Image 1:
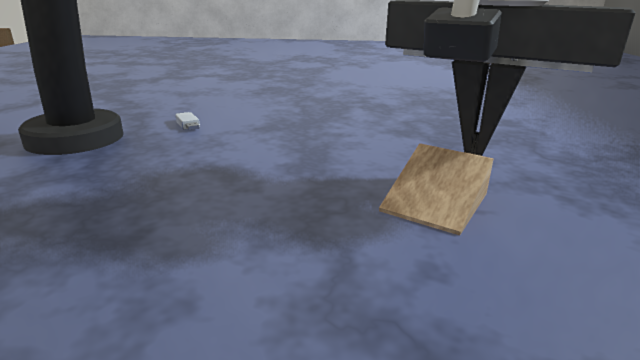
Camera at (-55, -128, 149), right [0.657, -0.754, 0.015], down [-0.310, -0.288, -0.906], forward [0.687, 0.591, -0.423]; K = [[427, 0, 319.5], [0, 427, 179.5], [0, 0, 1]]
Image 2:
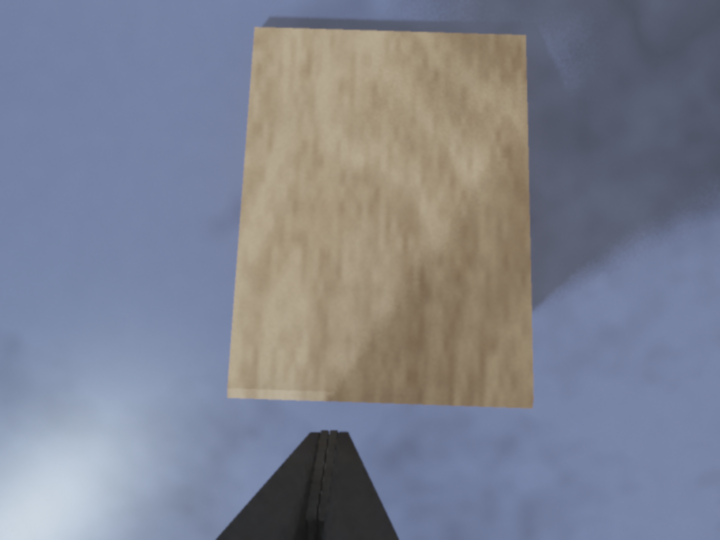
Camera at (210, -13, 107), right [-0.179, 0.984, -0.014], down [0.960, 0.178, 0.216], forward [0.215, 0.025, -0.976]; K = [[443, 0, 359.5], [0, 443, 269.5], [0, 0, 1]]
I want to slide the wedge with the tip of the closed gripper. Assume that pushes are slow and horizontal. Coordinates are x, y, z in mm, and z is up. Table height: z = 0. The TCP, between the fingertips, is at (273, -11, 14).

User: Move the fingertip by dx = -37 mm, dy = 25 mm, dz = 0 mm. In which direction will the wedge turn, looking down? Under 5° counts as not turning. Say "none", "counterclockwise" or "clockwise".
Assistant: counterclockwise

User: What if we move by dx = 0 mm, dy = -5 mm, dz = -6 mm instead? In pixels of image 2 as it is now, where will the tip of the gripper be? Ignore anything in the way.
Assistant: (311, 425)

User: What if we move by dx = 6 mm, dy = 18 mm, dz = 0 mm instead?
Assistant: (400, 476)
